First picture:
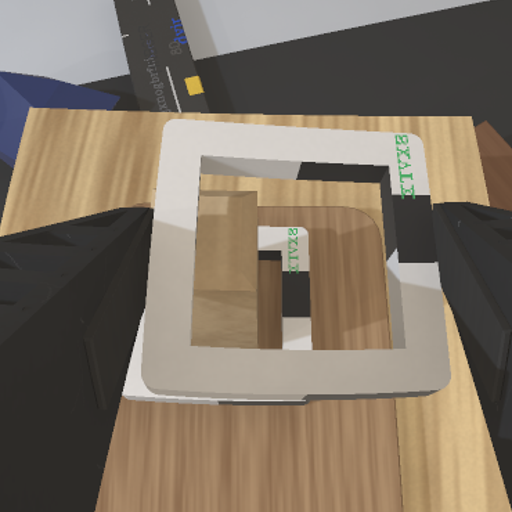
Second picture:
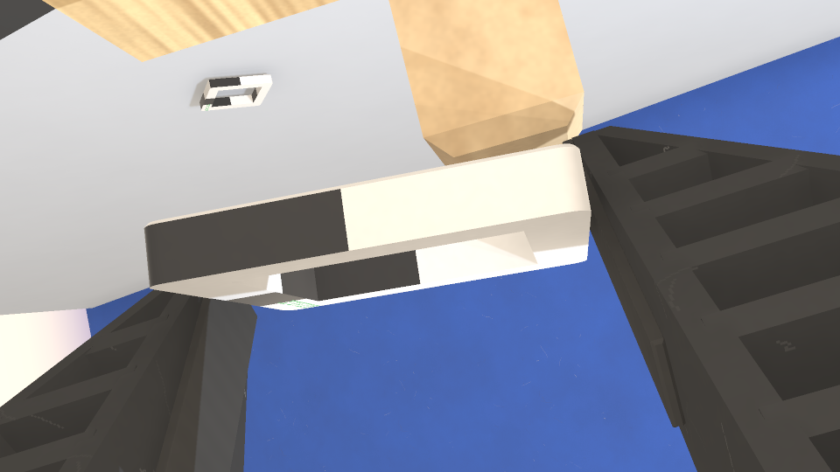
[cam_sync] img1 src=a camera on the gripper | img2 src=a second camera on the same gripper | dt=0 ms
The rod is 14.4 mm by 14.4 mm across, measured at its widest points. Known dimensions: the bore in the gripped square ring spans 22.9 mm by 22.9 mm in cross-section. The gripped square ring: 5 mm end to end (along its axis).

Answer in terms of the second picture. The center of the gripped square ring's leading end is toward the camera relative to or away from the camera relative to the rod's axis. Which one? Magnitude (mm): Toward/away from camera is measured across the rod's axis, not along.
5 mm toward
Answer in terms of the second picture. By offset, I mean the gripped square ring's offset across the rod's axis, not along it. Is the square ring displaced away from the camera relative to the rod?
No
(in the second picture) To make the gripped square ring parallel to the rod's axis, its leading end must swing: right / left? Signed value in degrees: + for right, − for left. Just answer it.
-5
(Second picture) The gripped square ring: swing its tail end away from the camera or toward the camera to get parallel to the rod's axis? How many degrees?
2° away
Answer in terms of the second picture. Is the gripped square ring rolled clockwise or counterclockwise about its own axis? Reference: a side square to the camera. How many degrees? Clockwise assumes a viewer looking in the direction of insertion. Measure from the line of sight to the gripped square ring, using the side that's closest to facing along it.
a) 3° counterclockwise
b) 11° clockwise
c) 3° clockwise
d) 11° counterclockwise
d
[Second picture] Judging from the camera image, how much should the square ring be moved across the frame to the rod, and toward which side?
12 mm toward the right
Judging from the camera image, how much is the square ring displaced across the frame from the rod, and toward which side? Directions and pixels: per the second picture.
12 mm toward the left
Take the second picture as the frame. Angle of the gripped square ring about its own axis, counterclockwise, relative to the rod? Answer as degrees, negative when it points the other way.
0
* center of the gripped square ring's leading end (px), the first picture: (292, 264)
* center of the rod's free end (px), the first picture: (200, 231)
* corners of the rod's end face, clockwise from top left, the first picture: (163, 194), (242, 197), (240, 270), (156, 267)
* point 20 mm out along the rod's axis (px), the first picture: (185, 149)
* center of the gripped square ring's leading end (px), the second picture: (395, 219)
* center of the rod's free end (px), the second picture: (513, 153)
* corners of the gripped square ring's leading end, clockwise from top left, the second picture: (135, 223), (578, 139), (578, 216), (283, 268)
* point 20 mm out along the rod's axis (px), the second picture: (569, 360)
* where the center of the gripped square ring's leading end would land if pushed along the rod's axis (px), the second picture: (384, 174)
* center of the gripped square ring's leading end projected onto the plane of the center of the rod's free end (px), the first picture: (291, 276)
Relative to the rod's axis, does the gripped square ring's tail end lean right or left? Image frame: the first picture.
right
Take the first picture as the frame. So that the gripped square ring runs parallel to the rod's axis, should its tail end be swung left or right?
left
